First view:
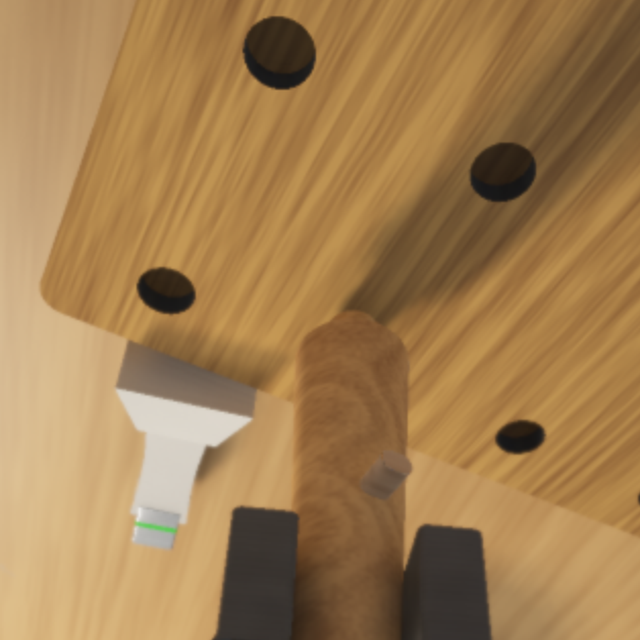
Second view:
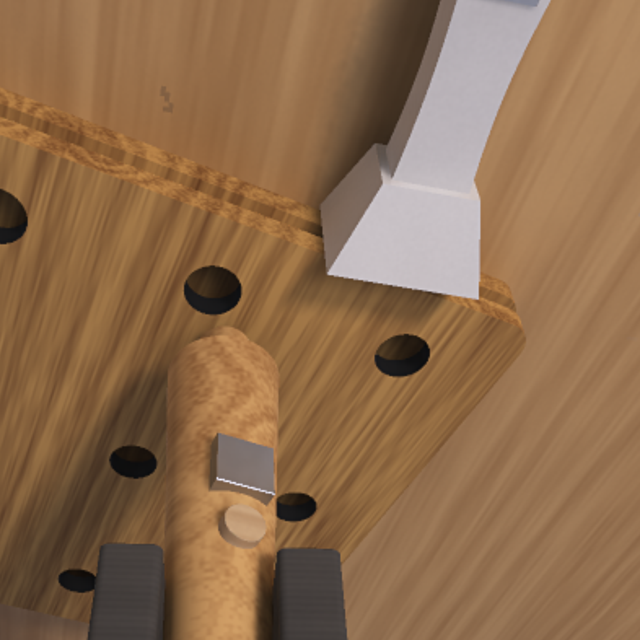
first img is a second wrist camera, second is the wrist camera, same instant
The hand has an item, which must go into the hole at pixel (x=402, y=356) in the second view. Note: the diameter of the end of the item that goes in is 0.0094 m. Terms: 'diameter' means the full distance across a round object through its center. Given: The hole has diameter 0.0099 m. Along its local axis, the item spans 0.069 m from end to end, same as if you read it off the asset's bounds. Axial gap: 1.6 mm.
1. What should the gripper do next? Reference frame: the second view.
Shift the item 3.14 cm right and 0.76 cm away from the camera. Then guide it straight in.
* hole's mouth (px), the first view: (166, 291)
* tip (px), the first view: (352, 331)
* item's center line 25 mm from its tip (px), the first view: (350, 433)
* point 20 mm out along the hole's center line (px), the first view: (147, 372)
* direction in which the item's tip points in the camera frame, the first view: [0.02, -0.75, 0.66]
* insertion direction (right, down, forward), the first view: [0.02, -0.77, 0.64]
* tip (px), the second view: (223, 346)
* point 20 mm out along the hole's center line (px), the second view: (416, 434)
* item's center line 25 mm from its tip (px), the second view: (221, 450)
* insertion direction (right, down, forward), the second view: [0.02, -0.77, 0.64]
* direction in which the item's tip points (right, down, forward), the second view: [0.02, -0.78, 0.62]
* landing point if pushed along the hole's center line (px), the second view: (224, 340)
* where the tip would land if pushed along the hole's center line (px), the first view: (353, 325)

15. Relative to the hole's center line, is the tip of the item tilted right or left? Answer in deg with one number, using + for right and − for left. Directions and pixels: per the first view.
0
